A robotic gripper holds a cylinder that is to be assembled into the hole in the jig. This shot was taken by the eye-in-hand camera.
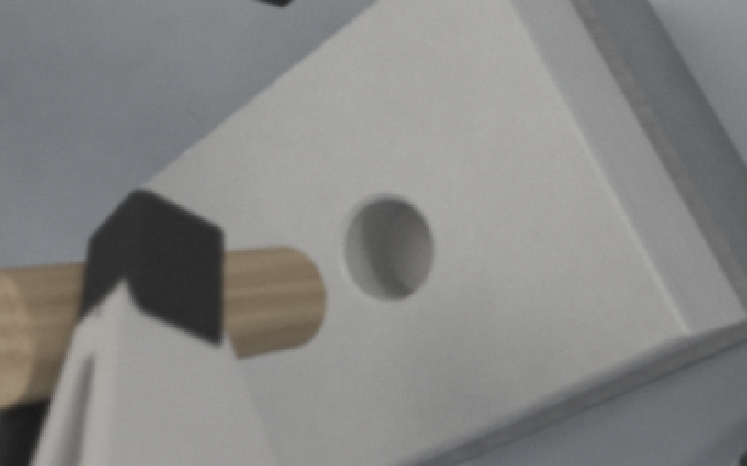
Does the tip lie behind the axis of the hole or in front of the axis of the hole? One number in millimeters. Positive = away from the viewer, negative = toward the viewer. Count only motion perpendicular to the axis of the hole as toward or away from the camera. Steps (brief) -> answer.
Tip at [285, 297], hole at [384, 250]
Gap along the axis ≈ 25.2 mm
Pushed straight in, it lands at [397, 287]
Its miss has a component of 10.2 px toward the viewer
Scale that way ≈ 6.52 px/mm
Offset = 10.2 / 6.52 = 1.6 mm
Answer: -1.6
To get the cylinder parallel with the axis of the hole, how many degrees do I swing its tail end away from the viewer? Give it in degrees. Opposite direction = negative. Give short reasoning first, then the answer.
If it were straight, the cylinder would be seen about 36° from end-on
It's seen about 40° from end-on
Its tail end leans 40 - 36 = 4° away from the viewer, so its tip points toward the viewer
Answer: -4
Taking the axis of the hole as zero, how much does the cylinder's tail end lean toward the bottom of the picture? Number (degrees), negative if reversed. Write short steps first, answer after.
Tip at [285, 297]
30 mm back along its center line: [78, 326]
If it were straight, that would be at [89, 315]
The difference has a component of 10.4 px toward the bottom of the picture
At about 10.99 px/mm, that's 10.4 / 10.99 = 0.9 mm
Its tail end leans asin(0.9 / 30) = 2° that way, so its tip points toward the top of the picture
Answer: +2
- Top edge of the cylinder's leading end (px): [280, 246]
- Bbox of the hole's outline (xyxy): [341, 198, 430, 301]
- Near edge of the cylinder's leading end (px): [326, 295]
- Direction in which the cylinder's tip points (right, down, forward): [0.66, -0.05, 0.75]
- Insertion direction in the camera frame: [0.62, -0.02, 0.78]
